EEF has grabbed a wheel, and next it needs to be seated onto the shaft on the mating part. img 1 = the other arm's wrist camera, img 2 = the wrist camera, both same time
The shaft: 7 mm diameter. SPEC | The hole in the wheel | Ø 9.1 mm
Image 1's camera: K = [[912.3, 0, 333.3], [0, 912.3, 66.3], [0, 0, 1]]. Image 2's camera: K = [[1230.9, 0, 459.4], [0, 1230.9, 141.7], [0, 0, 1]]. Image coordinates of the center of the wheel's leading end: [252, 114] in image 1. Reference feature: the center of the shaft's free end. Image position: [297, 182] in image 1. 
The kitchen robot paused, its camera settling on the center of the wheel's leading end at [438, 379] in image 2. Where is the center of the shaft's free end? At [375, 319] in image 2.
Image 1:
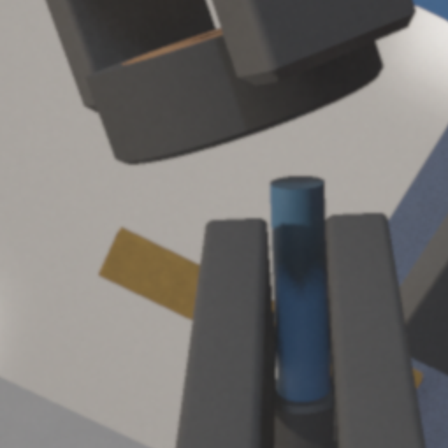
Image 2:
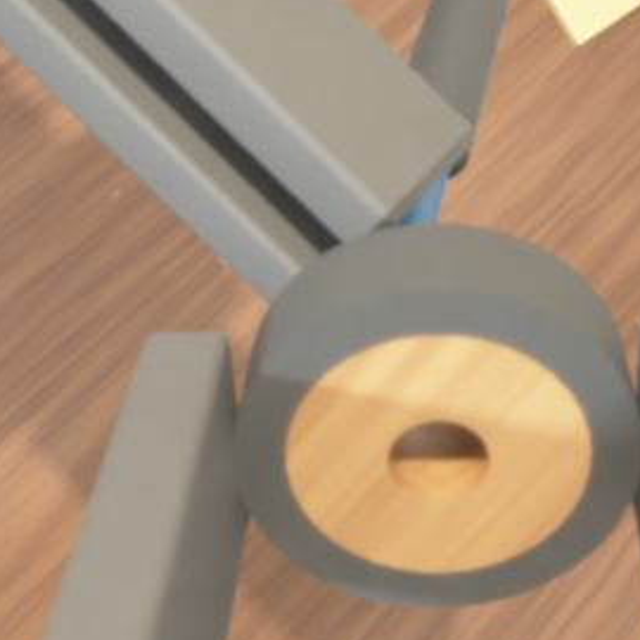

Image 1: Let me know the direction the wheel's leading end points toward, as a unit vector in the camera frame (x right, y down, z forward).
[0.31, 0.94, 0.11]
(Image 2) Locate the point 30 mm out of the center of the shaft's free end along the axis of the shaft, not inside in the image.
[297, 578]
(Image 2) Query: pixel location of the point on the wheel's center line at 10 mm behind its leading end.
[438, 448]
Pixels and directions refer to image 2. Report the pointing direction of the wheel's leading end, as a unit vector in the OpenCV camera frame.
[-0.02, -0.45, 0.89]
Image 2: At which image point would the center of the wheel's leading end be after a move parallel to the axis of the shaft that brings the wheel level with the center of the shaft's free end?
[452, 321]
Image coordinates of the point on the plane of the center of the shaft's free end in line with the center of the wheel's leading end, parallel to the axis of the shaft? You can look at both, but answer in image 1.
[254, 172]
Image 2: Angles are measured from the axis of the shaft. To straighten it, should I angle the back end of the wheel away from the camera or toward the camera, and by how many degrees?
Away from the camera, 15 degrees
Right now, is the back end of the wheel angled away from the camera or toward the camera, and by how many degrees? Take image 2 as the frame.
Toward the camera, 15 degrees
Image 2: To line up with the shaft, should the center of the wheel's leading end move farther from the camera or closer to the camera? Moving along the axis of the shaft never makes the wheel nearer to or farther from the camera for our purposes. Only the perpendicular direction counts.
farther
